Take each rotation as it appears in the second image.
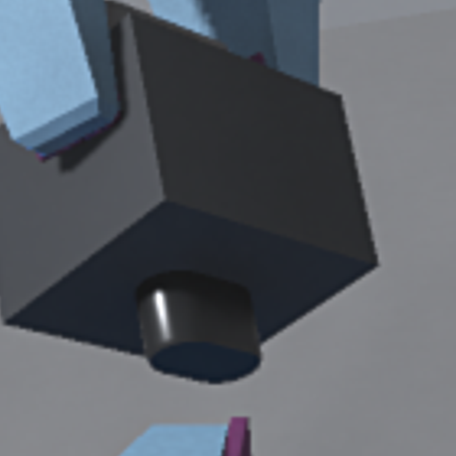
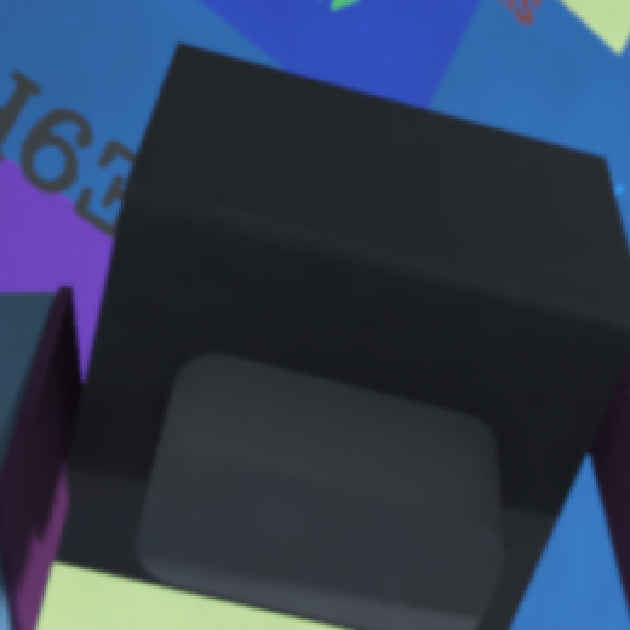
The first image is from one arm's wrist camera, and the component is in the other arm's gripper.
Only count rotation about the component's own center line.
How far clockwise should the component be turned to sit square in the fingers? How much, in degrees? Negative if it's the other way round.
-15

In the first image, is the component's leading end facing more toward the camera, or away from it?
Toward
